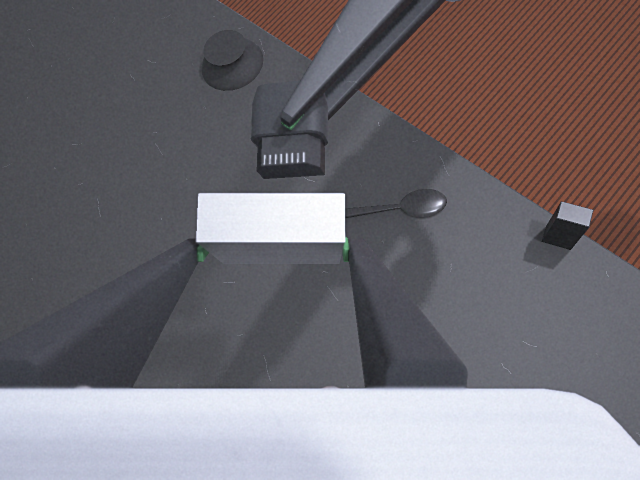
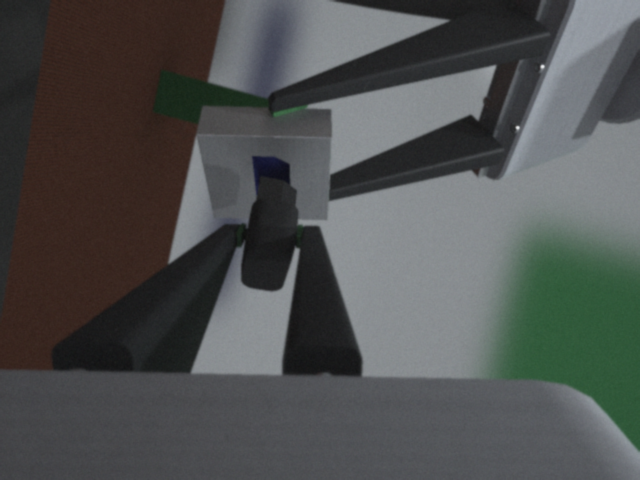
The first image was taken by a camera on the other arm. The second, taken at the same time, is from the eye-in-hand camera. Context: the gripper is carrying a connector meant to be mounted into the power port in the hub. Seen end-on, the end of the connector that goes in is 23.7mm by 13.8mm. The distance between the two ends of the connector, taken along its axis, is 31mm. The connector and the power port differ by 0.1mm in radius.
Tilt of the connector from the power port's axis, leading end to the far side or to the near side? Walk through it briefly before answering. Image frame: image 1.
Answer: Leading end at (289, 171)
30 mm back along its center line: (290, 95)
If it were straight, that would be at (289, 93)
The difference has a component of 1.2 px to the far side
At about 1.2 px/mm, that's 1.2 / 1.2 = 1.0 mm
Its back end leans asin(1.0 / 30) = 2° that way, so its leading end points to the near side
Answer: near side

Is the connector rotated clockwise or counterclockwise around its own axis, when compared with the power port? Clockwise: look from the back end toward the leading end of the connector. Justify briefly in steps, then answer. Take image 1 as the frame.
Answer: Across its leading end, its midline runs from (257, 173) to (321, 169)
Matched to the power port, that would run from (256, 170) to (321, 171)
So it's rolled about 12° clockwise
Answer: clockwise

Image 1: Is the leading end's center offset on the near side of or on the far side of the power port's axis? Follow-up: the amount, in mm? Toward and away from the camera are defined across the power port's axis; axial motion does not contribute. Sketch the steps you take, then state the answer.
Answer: Image 1: leading end at (289, 171), power port at (281, 209)
Image 2: leading end at (274, 201), power port at (272, 178)
Let g be the gap along the axis, d the offset away from image 1's camera, and s the offset to the right in image 1
s ≈ 2.6 mm
In image 1 it looks 14.0 mm out along the axis: 0.97 g - 0.24 d = 14.0
In image 2 it looks 1.6 mm across the axis (right is positive): -0.98 d - 0.18 s = 1.6
Solving: g = 13.9 mm, d = -2.1 mm
Answer: near side, 2.1 mm

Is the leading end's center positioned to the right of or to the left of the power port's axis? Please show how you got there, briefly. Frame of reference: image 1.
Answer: Leading end at (289, 171), power port at (281, 209)
Gap along the axis ≈ 13.9 mm
Pushed straight in, it lands at (288, 208)
Its miss has a component of 7.2 px right
Scale that way ≈ 2.79 px/mm
Offset = 7.2 / 2.79 = 2.6 mm
Answer: right

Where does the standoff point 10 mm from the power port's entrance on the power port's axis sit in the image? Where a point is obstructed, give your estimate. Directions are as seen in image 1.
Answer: (281, 183)

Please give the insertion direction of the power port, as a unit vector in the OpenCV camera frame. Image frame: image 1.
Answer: [0.00, 0.98, -0.18]

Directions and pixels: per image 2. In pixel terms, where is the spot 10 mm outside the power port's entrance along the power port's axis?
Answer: (270, 198)

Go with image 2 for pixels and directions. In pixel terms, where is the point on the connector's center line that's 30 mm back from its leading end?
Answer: (266, 267)

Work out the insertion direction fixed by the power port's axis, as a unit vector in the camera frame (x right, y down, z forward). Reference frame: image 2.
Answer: [0.01, -0.79, 0.61]

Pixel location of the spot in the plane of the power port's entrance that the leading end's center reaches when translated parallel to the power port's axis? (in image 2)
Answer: (276, 174)
